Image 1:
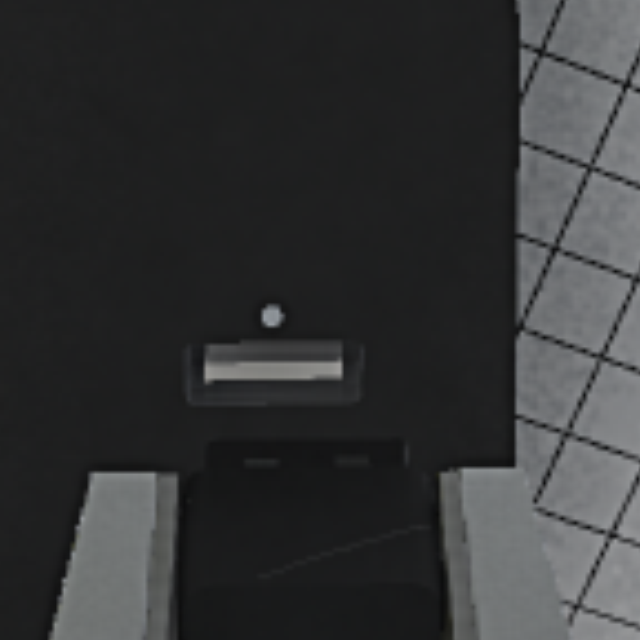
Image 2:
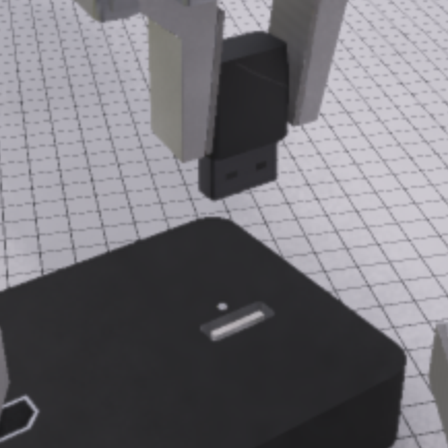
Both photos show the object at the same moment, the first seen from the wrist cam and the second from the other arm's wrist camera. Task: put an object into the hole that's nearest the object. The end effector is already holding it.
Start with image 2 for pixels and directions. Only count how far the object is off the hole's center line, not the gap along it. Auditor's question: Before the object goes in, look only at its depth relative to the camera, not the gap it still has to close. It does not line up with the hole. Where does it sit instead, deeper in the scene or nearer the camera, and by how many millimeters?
Deeper in the scene, 5 mm
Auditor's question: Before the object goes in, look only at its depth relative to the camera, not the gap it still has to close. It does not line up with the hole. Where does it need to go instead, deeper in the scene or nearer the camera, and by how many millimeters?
Nearer the camera, 5 mm
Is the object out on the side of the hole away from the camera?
Yes
